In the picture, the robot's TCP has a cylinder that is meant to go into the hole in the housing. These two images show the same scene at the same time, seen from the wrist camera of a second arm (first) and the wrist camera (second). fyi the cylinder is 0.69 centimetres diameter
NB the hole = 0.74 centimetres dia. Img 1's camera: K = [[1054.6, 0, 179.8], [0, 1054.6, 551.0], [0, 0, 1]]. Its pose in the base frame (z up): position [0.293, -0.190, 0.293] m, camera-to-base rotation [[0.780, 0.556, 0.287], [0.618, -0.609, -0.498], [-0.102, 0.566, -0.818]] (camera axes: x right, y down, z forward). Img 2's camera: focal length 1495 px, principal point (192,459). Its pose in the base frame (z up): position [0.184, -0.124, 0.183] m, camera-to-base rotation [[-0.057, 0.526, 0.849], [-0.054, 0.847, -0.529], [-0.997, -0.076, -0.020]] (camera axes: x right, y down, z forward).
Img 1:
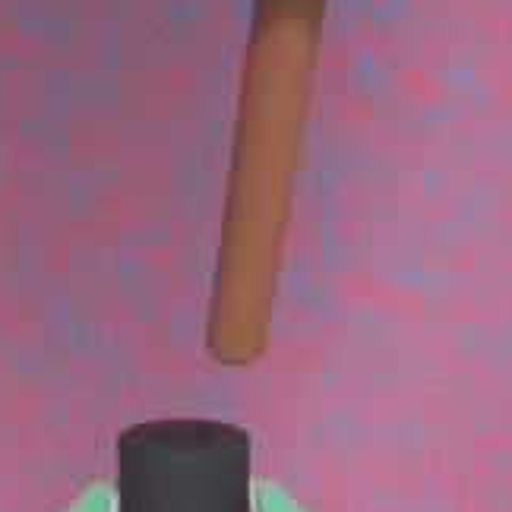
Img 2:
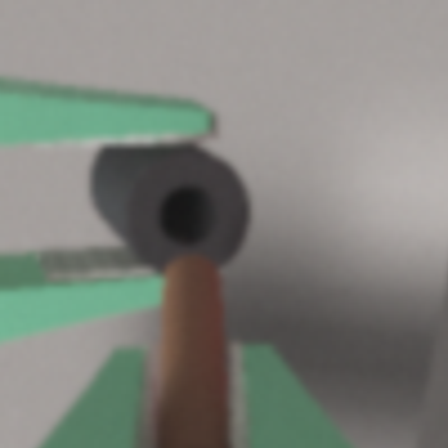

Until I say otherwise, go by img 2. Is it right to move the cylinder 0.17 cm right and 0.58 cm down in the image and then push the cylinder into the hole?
No. That move goes the wrong way. Tilt the cylinder's tail end 12 degrees right and 7 degrees up in the image, pivoting on its tip. Move the cylinder 0.17 cm right and 0.58 cm up in the image. Then push it straight in.
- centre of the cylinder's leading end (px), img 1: (233,356)
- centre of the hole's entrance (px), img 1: (183,434)
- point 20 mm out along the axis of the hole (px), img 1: (182,263)
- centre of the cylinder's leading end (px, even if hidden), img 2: (192,280)
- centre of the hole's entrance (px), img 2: (188,215)
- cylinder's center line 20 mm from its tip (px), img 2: (192,345)
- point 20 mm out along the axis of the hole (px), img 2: (227,246)
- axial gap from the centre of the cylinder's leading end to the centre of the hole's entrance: 0.98 cm
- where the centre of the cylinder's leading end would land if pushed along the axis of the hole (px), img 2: (174,263)
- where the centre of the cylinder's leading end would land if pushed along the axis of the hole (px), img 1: (232,438)
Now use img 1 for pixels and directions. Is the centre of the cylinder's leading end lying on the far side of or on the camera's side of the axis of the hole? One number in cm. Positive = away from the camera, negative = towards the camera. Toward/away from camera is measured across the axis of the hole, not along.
-0.17
